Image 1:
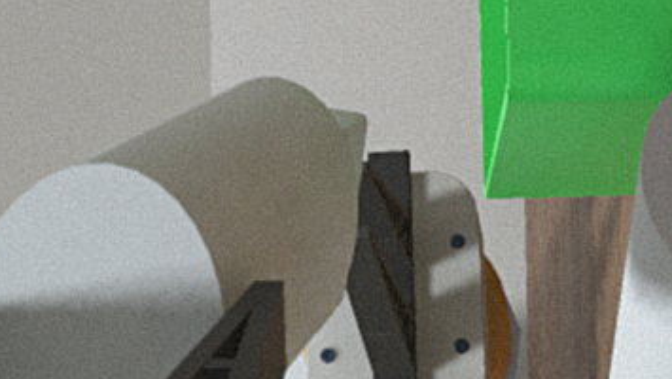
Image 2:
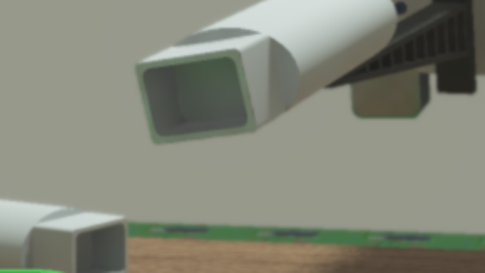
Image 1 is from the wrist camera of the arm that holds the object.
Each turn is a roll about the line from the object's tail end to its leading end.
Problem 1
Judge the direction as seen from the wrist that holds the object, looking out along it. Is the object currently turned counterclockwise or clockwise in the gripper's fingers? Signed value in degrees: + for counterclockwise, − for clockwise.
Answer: -9
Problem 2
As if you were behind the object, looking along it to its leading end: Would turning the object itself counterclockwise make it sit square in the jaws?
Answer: Yes
